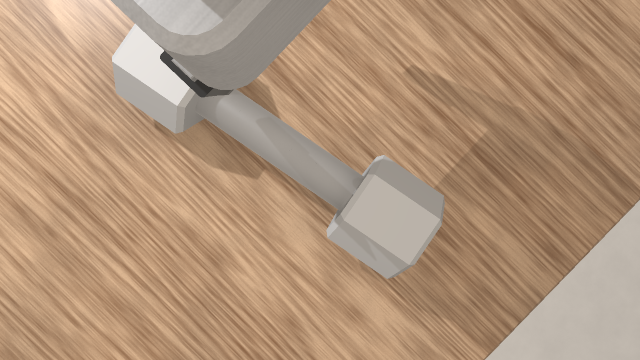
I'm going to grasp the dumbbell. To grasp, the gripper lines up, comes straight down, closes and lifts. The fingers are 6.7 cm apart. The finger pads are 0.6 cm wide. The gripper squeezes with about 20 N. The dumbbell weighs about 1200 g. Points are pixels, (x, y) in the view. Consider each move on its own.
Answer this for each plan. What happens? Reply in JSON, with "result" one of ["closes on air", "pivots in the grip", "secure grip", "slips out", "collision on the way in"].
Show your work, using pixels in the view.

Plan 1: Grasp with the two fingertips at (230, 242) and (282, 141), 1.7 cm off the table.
Way in: a finger hits the dumbbell at (275, 135).
Answer: {"result": "collision on the way in"}

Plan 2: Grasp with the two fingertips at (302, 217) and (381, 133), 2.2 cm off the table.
Way in: clear.
The fingers overlap it by 1.5 cm from their tips.
Width at the pads: 2.5 cm
Once gripped, the pads press on it about 10° from head-on.
Weight: about 1200 g
Center of mass: (279, 144), 3.9 cm horizontally from the middle of where it's gripped
That's more twist than the pads can resist.
Answer: {"result": "pivots in the grip"}
